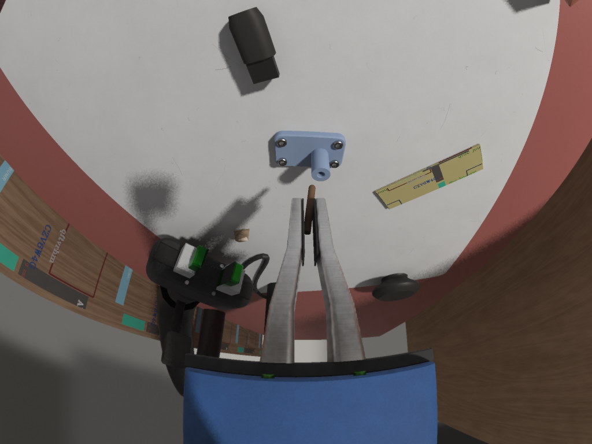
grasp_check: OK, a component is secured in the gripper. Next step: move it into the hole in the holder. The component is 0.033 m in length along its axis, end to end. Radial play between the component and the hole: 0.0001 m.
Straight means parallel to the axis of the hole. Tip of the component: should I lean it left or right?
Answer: Left.

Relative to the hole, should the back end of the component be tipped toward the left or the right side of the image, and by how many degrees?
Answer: Toward the right side, 6 degrees

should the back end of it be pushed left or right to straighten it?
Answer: right

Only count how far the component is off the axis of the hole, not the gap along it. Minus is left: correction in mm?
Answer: 5.6 mm
